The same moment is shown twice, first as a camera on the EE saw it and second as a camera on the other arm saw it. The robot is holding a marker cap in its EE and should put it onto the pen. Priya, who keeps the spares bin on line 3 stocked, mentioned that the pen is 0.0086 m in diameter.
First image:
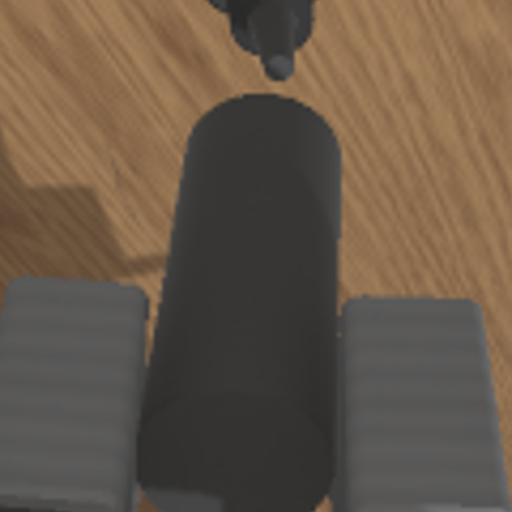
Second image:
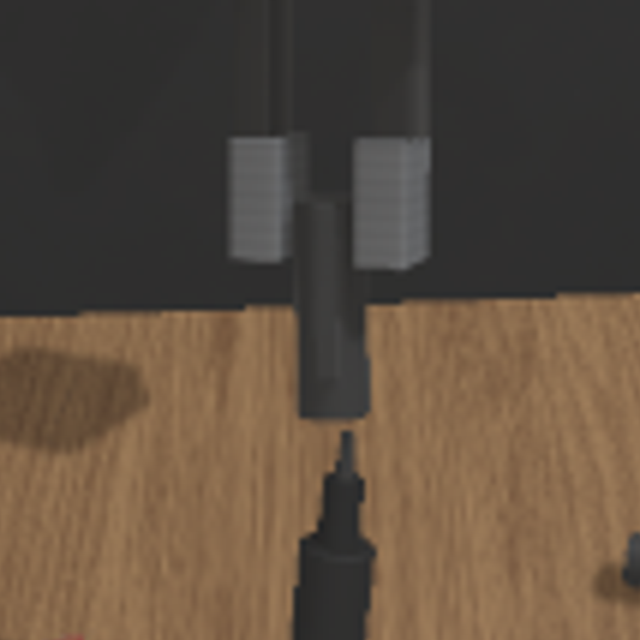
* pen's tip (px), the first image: (278, 69)
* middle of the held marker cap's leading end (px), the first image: (263, 158)
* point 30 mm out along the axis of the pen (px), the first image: (308, 274)
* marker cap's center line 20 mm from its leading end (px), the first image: (250, 296)
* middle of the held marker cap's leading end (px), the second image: (333, 414)
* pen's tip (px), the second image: (348, 432)
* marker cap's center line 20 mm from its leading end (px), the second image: (331, 305)
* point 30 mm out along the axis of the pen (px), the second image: (363, 274)
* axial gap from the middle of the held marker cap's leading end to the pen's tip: 0.48 cm
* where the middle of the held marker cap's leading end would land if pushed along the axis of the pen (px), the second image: (331, 439)
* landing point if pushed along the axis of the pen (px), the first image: (259, 129)

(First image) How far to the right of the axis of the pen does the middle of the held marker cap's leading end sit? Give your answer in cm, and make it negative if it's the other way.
-0.23

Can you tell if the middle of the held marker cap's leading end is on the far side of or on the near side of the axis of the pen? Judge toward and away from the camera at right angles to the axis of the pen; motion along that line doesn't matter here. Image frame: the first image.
far side

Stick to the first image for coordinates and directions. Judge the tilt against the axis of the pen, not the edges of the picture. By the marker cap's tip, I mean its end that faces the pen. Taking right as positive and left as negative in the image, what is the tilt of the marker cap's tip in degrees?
6°

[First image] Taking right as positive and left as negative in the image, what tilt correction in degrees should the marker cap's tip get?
-6°

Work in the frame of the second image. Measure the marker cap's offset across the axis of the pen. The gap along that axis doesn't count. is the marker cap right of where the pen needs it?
no

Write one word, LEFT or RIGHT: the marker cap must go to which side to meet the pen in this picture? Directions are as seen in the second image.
RIGHT
